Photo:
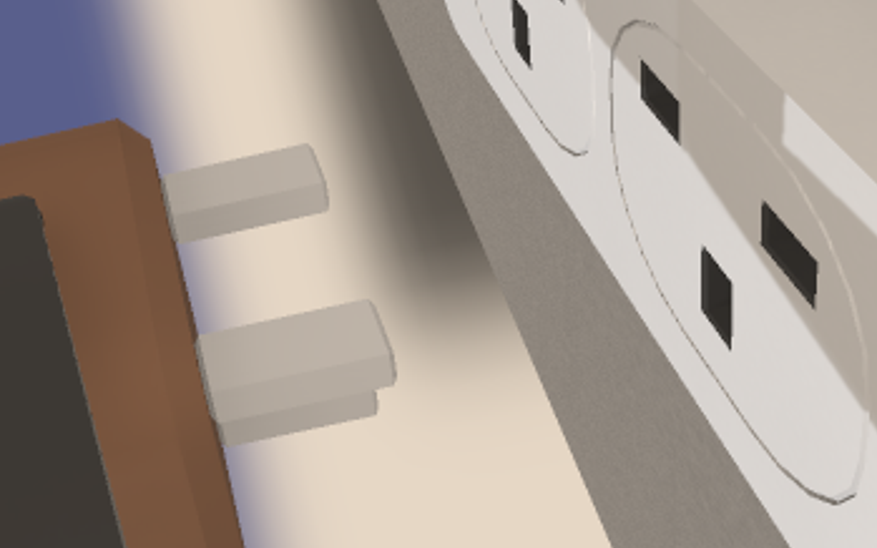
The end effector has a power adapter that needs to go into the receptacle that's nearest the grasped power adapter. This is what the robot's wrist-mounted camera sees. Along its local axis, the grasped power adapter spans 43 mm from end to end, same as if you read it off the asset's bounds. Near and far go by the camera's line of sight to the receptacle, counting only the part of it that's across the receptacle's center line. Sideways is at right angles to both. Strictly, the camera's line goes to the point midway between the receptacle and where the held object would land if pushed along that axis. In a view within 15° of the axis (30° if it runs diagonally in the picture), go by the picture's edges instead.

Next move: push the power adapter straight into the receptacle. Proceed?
Yes. It's lined up and straight, so slide it straight in.
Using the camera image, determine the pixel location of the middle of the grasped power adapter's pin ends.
(362, 320)
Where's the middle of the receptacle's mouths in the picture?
(717, 243)
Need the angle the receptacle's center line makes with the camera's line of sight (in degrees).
69
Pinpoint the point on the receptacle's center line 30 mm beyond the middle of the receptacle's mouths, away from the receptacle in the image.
(420, 307)
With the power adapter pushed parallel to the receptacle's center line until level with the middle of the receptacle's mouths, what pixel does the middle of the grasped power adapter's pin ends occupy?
(717, 243)
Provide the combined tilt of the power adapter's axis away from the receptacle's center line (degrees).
0
